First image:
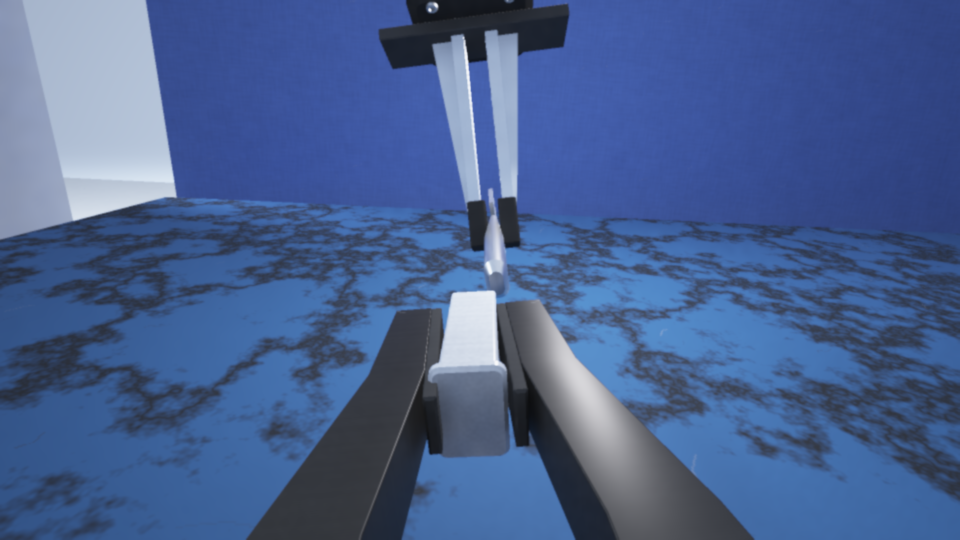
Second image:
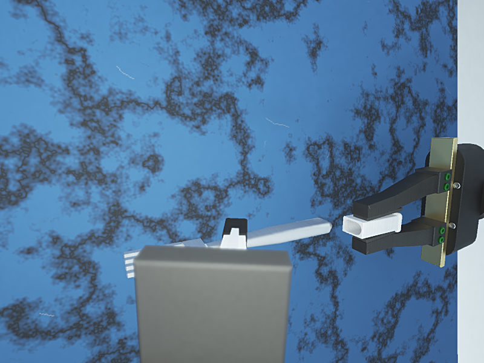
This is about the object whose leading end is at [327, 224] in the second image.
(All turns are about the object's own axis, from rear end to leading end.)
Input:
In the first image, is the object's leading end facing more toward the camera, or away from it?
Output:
Toward
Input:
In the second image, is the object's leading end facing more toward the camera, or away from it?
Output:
Away
